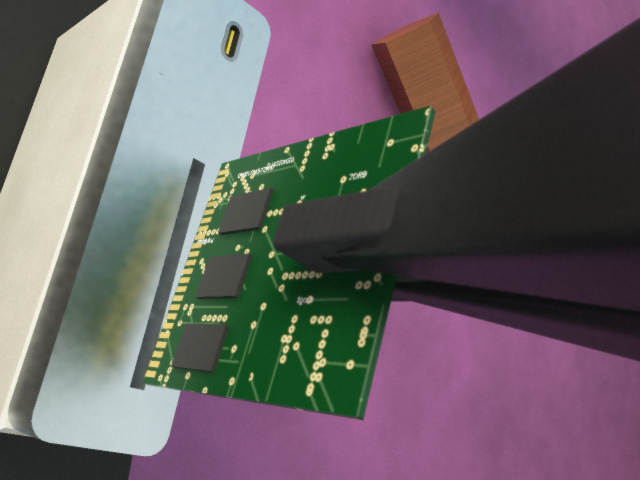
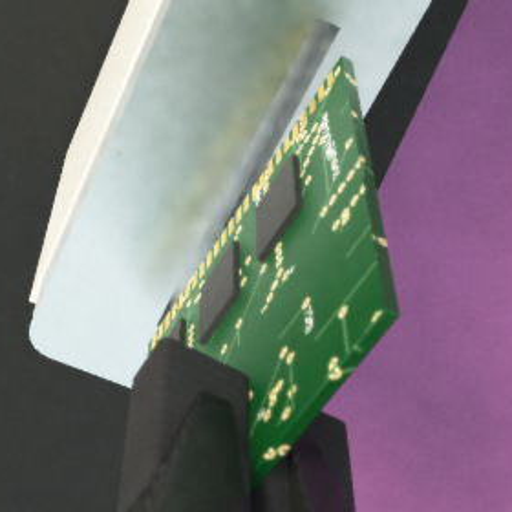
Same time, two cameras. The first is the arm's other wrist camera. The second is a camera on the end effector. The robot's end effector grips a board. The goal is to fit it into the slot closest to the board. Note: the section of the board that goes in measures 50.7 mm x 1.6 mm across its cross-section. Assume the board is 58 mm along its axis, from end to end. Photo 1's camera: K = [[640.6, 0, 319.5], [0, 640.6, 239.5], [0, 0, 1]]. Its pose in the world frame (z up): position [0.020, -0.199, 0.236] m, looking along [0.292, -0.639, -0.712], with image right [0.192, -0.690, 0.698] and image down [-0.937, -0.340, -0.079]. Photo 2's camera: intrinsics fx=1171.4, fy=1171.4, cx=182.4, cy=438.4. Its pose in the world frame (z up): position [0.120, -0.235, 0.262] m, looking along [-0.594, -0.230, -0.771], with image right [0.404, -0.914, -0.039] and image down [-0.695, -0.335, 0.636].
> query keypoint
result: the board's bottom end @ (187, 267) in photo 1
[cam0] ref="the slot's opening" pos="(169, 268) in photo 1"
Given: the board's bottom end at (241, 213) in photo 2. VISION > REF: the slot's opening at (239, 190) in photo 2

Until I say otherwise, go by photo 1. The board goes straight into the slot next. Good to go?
No. Turn the board 6 deg anticlockwise, as seen from its tail end. Then slide it straight in.

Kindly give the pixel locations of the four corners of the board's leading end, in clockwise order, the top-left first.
(220, 165), (226, 169), (149, 382), (142, 380)

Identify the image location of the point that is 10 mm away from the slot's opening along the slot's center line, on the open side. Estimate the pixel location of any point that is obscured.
(195, 266)

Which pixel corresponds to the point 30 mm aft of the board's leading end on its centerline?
(279, 259)

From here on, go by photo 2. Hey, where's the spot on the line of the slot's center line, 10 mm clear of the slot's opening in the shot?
(239, 225)

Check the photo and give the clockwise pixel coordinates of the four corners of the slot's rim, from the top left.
(316, 16), (340, 27), (176, 333), (156, 325)

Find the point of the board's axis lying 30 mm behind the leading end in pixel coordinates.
(241, 337)

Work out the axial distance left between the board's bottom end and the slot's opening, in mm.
6.6 mm

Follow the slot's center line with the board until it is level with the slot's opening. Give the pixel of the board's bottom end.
(241, 191)

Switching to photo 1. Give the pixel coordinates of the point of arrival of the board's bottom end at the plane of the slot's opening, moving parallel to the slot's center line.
(170, 268)

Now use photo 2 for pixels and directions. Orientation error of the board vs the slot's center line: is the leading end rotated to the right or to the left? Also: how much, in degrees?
0 deg
